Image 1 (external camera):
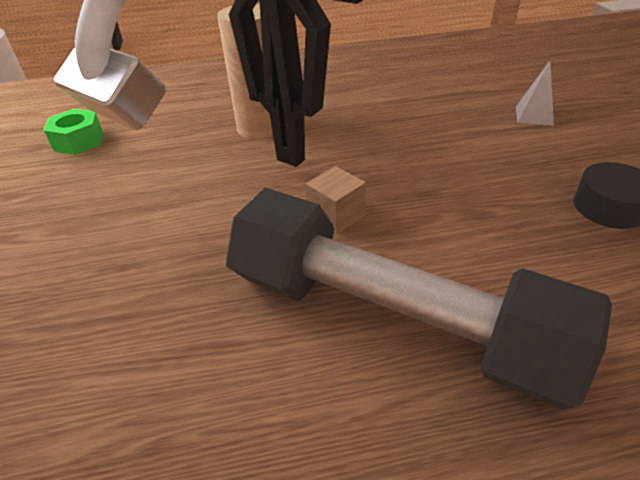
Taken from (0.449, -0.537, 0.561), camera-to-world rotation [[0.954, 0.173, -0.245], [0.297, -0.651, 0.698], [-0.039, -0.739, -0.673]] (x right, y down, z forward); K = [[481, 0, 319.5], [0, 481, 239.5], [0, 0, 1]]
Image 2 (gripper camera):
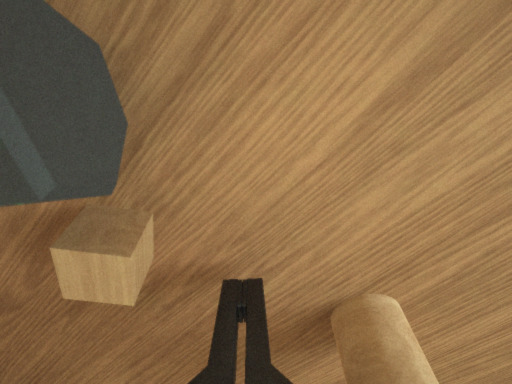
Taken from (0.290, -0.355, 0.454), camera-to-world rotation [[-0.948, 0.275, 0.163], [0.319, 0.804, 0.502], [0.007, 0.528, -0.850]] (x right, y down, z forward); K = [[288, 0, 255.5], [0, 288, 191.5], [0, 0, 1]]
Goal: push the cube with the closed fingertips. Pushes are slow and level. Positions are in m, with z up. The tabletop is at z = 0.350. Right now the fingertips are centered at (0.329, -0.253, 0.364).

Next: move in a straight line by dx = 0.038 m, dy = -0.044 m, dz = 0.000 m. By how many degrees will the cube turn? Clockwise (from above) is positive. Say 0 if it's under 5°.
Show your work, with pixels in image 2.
The push goes from (243, 287) to (121, 240).
In image 2, it goes mostly left.
The center of mass is at (110, 253).
The push's line passes above the center of mass.
Pushing left, above the center of mass, turns it counterclockwise.
Answer: -21
